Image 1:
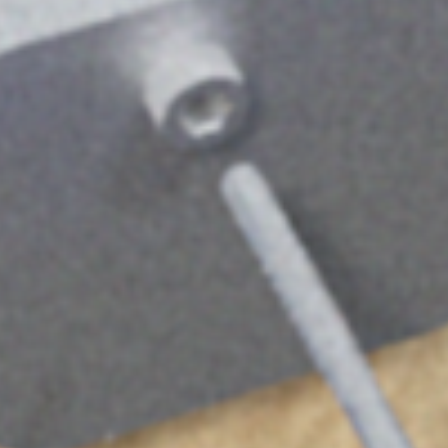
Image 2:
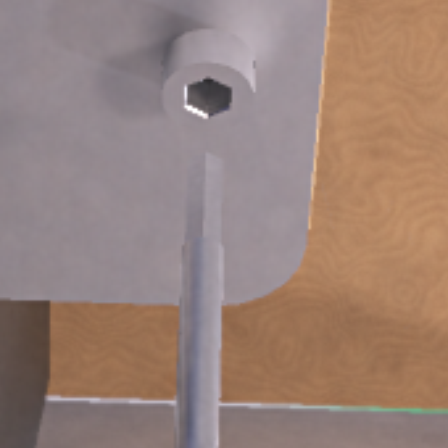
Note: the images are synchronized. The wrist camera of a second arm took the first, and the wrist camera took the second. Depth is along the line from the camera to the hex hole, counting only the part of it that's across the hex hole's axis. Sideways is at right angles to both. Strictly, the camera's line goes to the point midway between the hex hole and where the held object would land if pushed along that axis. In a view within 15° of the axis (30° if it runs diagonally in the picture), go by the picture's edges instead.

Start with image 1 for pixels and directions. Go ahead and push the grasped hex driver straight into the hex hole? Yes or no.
Yes. It's lined up and straight, so guide it straight in.
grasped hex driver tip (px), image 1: (238, 178)
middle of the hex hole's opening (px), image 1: (205, 112)
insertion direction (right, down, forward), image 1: [-0.35, -0.67, 0.66]
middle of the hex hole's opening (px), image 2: (207, 97)
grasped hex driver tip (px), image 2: (205, 165)
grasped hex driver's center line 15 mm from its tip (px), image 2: (201, 296)
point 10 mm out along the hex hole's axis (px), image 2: (205, 179)
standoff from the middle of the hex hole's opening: 9 mm
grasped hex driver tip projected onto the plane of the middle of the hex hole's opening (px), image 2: (207, 94)
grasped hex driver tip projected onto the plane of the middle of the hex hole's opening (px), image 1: (202, 113)
